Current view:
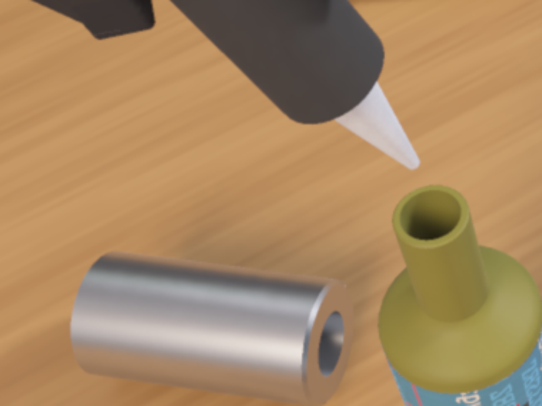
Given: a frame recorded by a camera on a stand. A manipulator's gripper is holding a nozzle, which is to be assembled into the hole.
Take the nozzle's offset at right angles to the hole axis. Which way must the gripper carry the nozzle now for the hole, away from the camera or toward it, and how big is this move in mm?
Away from the camera, 8.5 mm.
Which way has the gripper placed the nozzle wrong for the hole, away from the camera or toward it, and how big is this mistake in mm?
Toward the camera, 8.5 mm.
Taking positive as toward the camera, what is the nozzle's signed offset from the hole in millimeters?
+8.5 mm
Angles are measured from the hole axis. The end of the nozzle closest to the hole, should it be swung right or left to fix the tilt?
It should be swung left.
